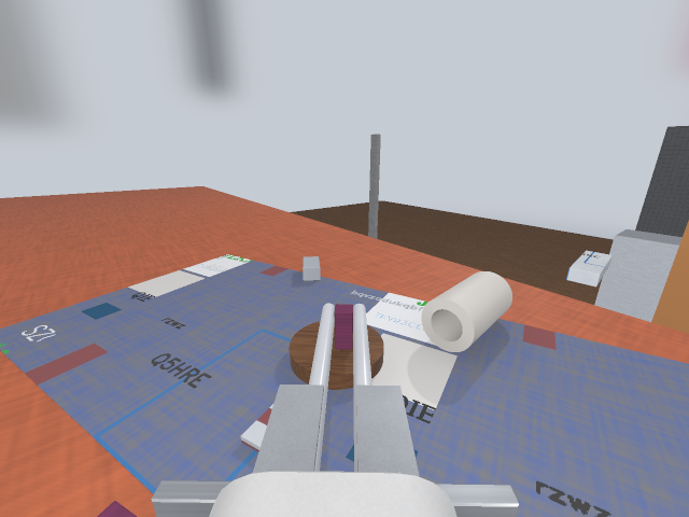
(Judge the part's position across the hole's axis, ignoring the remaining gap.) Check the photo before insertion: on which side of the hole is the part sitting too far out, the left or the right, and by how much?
The left, 3.7 mm
